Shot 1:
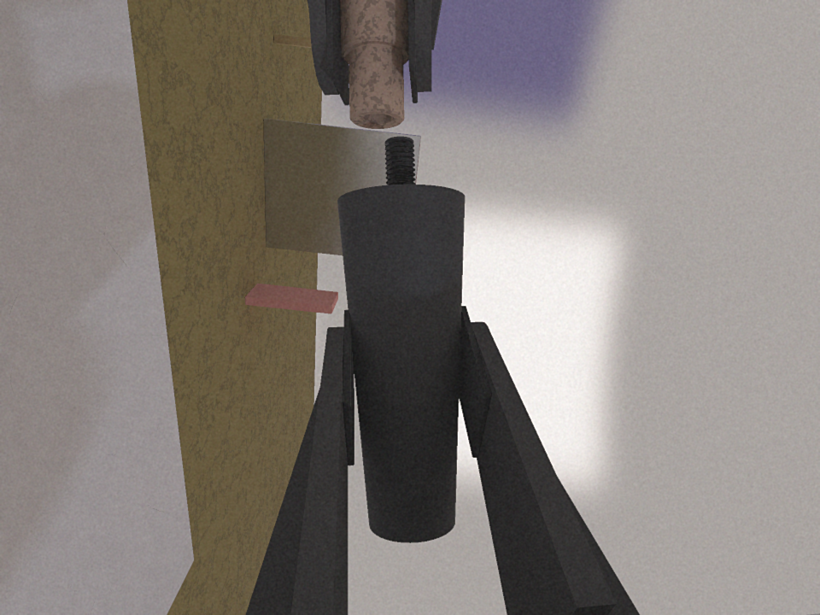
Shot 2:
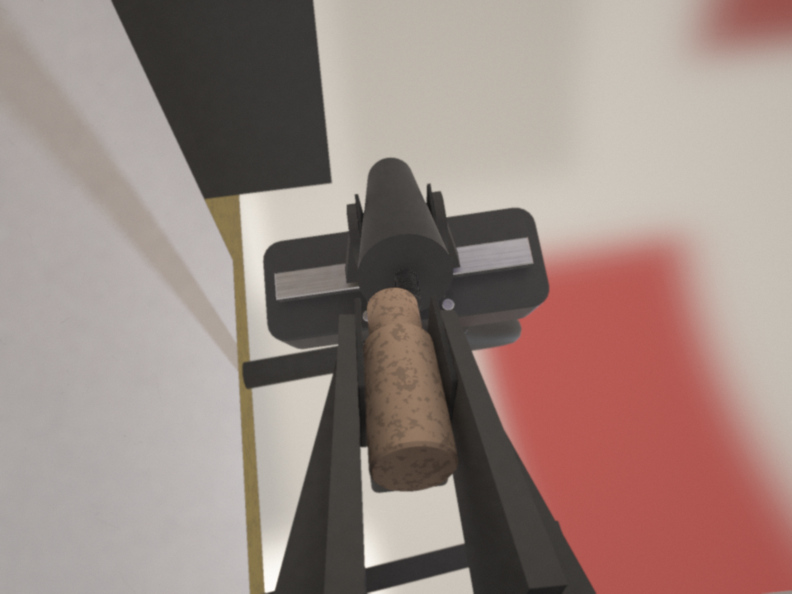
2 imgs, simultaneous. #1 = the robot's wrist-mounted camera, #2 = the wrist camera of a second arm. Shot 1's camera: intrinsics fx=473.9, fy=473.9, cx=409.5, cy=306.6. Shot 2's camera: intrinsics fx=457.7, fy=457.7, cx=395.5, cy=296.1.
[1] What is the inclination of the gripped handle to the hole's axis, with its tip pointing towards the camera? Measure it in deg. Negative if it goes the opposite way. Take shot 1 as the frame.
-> -2

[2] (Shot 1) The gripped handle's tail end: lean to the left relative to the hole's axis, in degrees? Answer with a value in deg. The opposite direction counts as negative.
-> -1

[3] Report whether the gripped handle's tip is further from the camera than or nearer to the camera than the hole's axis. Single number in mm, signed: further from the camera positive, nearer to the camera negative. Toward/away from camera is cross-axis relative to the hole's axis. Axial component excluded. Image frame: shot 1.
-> -4.7

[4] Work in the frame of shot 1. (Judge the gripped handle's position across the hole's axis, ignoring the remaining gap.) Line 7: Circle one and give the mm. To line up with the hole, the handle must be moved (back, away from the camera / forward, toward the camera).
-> Back, away from the camera, 4.7 mm

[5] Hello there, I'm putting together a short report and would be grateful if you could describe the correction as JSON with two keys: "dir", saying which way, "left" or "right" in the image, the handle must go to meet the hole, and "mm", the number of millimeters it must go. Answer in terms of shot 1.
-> {"dir": "left", "mm": 4.4}

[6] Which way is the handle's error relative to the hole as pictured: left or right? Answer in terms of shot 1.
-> Right
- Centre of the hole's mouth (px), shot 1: [377, 120]
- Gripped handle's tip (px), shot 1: [399, 141]
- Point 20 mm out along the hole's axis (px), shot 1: [378, 218]
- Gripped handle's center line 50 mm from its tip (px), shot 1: [407, 393]
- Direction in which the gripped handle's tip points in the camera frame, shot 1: [-0.03, -1.00, 0.00]
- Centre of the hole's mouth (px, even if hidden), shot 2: [392, 306]
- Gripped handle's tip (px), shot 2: [409, 304]
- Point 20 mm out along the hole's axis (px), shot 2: [385, 256]
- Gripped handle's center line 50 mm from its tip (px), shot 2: [395, 210]
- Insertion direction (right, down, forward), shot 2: [0.09, 0.63, -0.77]
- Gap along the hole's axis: 5.6 mm
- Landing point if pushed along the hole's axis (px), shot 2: [412, 319]
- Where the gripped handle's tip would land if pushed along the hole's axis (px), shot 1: [399, 112]

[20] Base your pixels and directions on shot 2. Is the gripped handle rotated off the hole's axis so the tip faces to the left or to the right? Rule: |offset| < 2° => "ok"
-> ok

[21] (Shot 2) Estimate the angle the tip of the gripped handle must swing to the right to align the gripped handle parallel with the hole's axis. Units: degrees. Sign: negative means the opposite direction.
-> 1

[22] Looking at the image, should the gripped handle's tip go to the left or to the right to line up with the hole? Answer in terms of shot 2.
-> Left

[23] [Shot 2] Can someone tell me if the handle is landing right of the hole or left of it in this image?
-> It's landing right of it.
